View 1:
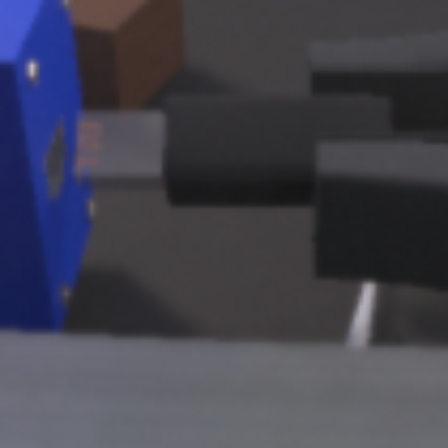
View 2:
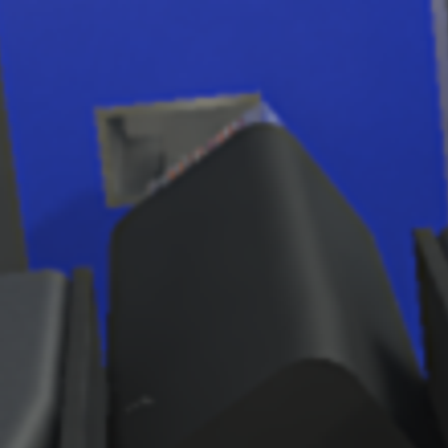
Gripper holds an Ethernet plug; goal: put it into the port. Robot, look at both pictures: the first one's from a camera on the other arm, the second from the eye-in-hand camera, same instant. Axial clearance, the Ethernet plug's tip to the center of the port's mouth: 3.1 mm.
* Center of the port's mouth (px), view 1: (55, 158)
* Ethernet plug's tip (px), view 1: (78, 151)
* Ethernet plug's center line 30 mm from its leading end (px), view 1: (256, 150)
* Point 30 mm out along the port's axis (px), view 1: (235, 163)
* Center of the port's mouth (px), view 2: (182, 150)
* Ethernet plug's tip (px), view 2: (230, 172)
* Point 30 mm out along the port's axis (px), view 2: (172, 304)
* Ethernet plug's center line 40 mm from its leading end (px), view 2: (269, 407)
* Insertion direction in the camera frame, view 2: [0.03, -0.21, 0.98]
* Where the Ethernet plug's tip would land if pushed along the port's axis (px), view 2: (230, 159)
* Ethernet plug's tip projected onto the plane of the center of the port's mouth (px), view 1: (61, 151)

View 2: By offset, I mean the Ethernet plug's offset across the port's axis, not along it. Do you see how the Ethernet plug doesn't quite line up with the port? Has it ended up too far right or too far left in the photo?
It's ended up too far right.

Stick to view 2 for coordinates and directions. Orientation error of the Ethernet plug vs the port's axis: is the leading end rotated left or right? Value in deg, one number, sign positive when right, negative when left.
-3

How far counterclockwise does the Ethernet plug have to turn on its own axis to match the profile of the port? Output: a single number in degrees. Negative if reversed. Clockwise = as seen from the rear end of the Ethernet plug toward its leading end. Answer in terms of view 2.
-31

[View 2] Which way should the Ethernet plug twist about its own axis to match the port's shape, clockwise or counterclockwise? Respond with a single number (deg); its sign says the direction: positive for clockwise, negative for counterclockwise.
31

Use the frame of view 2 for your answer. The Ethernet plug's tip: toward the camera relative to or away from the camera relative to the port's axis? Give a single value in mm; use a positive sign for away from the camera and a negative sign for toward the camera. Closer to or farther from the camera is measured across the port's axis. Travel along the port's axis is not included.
0.6

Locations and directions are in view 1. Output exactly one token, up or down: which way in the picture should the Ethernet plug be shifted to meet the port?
down

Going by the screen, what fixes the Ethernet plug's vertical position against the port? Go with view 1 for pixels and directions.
Bring it lower
